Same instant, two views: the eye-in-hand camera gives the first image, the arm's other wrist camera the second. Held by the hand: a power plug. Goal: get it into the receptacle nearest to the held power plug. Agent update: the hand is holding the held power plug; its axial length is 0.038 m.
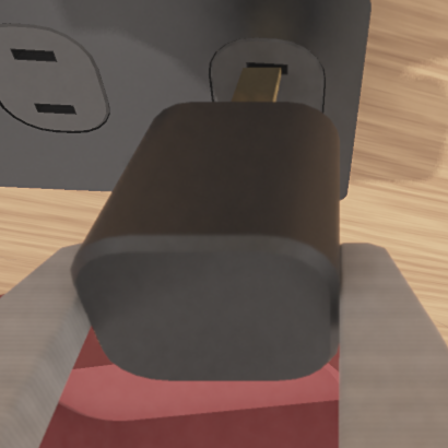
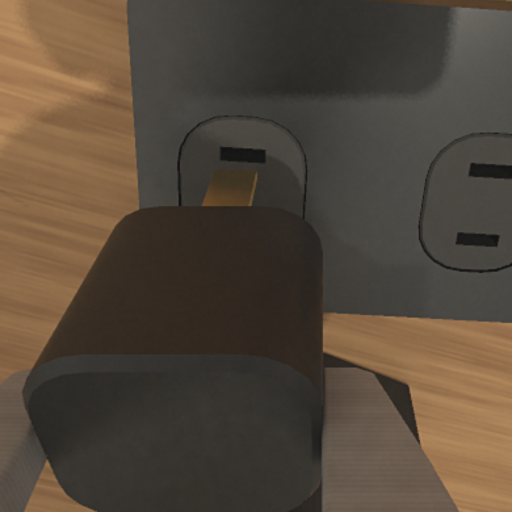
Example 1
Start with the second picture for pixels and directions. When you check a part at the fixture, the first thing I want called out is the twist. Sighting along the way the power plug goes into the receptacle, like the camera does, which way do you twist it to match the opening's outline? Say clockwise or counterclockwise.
clockwise
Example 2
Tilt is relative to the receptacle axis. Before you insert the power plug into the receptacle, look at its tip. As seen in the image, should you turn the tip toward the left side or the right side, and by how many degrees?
The right side, 2.3 degrees
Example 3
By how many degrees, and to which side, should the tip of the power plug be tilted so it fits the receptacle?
2.3° to the right
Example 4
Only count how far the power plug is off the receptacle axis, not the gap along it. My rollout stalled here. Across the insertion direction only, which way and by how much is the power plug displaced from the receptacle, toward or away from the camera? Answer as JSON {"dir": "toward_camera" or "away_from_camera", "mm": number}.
{"dir": "away_from_camera", "mm": 1.3}
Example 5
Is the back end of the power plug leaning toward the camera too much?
No
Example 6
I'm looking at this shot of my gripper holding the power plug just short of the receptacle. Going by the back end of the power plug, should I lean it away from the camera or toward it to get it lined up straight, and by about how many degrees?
Toward the camera, 7.1°
